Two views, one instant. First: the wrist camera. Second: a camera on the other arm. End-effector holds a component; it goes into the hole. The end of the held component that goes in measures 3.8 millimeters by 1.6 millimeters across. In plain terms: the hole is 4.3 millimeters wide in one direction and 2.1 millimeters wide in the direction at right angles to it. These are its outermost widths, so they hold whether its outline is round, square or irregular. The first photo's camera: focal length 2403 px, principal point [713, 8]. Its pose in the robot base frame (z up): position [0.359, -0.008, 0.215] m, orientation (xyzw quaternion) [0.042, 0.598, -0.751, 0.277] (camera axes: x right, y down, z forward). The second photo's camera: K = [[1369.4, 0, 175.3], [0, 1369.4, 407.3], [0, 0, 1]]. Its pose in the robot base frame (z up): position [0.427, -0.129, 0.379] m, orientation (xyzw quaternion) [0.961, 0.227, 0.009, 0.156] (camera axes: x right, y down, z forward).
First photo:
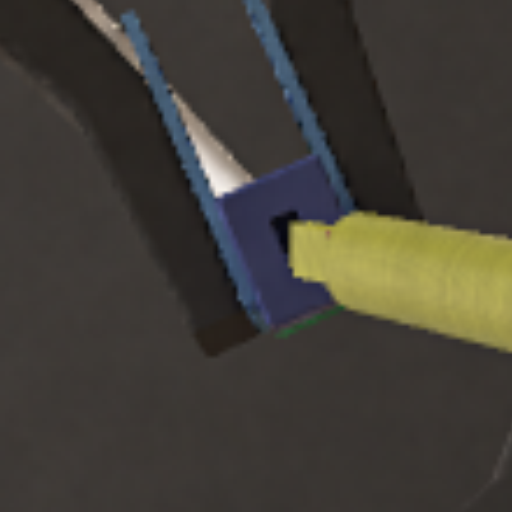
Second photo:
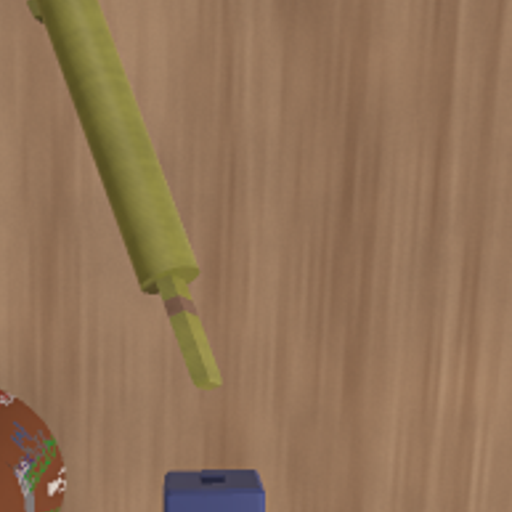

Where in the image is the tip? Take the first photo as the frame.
[299, 248]

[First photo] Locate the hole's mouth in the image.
[294, 240]

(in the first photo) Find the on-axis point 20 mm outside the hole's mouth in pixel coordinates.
[287, 221]

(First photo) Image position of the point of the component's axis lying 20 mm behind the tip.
[418, 274]

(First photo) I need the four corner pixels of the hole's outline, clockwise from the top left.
[270, 220], [295, 209], [318, 260], [292, 272]

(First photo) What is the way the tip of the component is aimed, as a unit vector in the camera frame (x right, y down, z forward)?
[-0.54, 0.00, 0.84]

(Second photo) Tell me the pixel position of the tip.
[209, 386]

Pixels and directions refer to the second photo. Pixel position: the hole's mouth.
[212, 479]

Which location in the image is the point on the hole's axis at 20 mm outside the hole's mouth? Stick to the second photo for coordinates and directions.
[207, 254]

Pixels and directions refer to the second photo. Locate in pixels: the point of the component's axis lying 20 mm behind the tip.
[136, 188]

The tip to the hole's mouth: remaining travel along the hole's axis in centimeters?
0.82 cm

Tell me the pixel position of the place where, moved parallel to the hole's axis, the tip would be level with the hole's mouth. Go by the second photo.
[211, 476]

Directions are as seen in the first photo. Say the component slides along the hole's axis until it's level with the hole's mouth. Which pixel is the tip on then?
[301, 254]

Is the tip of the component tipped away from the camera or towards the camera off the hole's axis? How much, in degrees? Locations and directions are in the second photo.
18° towards

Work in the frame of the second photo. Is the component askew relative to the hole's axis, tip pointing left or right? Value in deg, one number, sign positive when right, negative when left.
+19

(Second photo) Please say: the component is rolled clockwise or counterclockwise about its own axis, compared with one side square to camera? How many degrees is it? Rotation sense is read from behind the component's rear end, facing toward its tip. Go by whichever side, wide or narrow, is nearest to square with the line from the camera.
Unclear from this view: probably between 31° clockwise and 1° clockwise. I'd look again from closer, or from another side.

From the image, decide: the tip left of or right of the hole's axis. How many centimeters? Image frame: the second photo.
0.01 cm left

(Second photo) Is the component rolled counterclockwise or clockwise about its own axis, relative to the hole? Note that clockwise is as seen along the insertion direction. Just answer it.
clockwise

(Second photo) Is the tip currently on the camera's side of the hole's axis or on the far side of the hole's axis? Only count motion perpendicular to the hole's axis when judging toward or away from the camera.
far side

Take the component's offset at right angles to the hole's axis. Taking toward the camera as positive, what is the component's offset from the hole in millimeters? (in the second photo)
-1.2 mm

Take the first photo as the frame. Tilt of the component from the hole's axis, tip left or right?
left

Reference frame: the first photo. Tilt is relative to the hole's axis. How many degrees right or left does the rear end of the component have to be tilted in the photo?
24° left.
